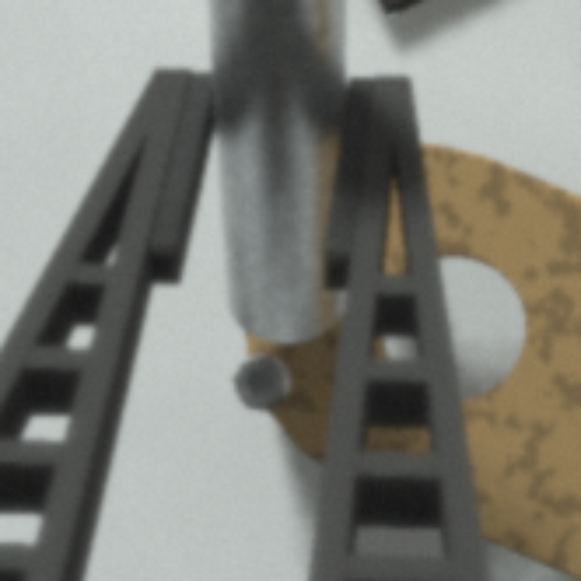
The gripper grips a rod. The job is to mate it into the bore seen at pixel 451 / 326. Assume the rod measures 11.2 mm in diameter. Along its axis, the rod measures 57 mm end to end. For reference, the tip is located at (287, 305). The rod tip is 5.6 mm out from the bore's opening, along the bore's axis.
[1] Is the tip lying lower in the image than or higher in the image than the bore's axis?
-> higher

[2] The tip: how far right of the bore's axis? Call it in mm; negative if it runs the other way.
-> -15.2

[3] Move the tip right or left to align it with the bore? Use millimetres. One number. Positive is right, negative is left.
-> 15.2

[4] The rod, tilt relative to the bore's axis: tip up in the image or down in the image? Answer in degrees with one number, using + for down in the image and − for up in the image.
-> 37

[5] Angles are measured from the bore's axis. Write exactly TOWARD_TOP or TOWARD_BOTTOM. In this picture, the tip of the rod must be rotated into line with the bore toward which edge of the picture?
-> TOWARD_TOP

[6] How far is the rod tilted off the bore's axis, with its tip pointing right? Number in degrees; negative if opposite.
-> -4

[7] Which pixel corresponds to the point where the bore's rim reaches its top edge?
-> (451, 252)

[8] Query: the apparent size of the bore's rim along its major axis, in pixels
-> 148

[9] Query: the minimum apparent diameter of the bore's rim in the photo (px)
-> 146

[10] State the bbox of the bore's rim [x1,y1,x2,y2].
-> [377, 252, 525, 400]

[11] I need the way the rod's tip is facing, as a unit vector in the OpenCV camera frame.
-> [-0.06, 0.69, 0.72]

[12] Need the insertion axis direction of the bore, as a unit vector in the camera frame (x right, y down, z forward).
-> [0.02, 0.11, 0.99]

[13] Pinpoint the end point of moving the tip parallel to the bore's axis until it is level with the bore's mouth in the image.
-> (294, 308)
